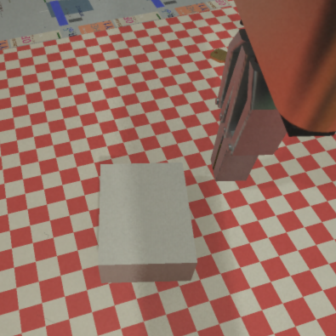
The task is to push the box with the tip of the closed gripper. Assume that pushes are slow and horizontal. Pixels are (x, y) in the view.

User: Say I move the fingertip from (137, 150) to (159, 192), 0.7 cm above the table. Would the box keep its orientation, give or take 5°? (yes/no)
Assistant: no
